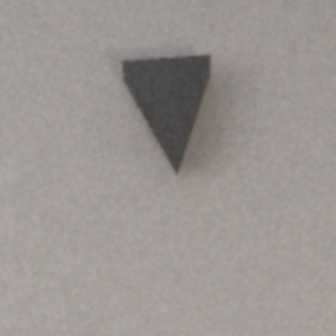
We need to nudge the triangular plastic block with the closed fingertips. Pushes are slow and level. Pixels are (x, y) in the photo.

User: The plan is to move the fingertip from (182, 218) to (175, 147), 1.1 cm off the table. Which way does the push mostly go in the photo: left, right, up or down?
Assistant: up

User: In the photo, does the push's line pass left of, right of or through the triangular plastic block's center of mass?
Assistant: Through it

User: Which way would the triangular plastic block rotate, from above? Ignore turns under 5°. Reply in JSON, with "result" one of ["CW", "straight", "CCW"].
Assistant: {"result": "straight"}
